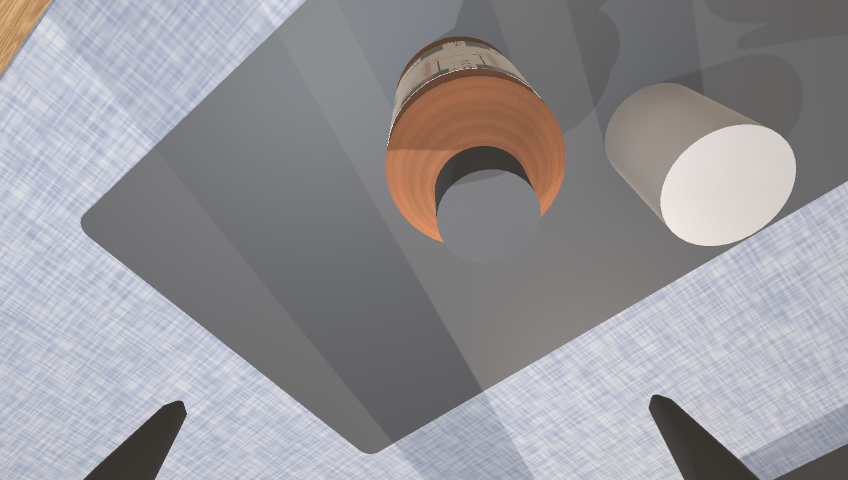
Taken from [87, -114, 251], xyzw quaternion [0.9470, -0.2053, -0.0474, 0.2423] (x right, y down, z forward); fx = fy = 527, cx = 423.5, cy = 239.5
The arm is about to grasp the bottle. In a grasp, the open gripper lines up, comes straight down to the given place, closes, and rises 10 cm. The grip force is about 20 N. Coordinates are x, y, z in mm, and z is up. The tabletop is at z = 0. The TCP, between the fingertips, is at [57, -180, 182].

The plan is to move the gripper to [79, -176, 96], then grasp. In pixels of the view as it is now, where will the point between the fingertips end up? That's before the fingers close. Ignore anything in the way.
[477, 170]

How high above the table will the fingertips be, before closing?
96 mm

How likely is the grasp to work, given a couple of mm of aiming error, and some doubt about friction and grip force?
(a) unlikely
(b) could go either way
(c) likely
c

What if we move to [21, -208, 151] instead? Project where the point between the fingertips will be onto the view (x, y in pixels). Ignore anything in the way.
[339, 429]

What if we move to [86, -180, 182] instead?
[573, 353]

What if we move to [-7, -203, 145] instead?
[245, 430]

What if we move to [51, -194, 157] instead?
[421, 375]

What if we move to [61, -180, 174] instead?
[437, 369]

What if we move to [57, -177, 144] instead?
[413, 280]

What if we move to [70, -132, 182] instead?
[357, 150]
